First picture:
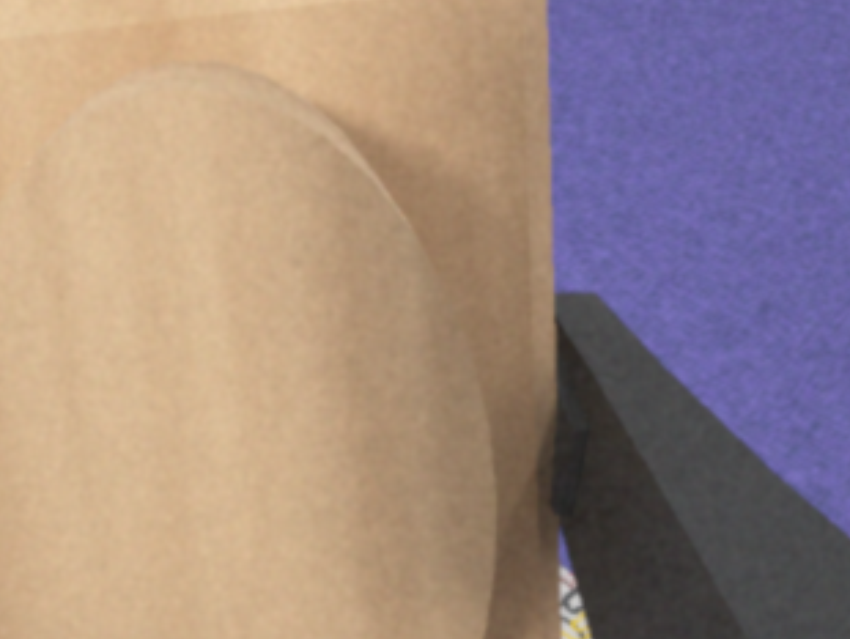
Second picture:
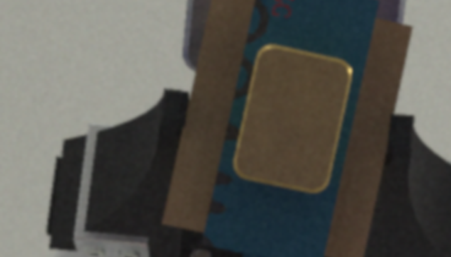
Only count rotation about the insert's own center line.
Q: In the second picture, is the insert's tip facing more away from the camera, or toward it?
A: Toward
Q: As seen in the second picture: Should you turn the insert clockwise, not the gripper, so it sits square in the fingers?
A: No
